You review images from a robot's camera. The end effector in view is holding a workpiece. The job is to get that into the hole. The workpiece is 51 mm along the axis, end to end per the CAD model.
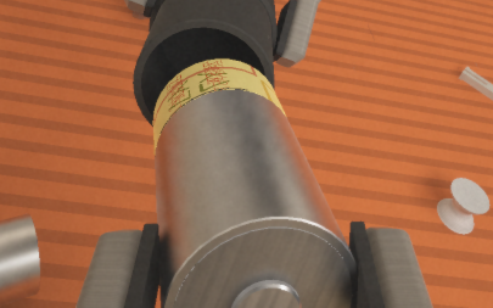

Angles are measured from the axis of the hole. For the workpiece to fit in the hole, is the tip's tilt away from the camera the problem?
Yes
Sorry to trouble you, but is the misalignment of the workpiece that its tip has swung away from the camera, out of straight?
Yes
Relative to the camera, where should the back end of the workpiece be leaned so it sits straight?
Away from the camera
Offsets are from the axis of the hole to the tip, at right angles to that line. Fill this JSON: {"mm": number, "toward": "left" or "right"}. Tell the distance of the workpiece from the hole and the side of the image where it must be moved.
{"mm": 3.6, "toward": "left"}
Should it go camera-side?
Yes.
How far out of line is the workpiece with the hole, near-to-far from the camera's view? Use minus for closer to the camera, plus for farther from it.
+3.8 mm
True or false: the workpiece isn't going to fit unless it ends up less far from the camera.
True
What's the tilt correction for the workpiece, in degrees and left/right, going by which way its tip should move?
10° right
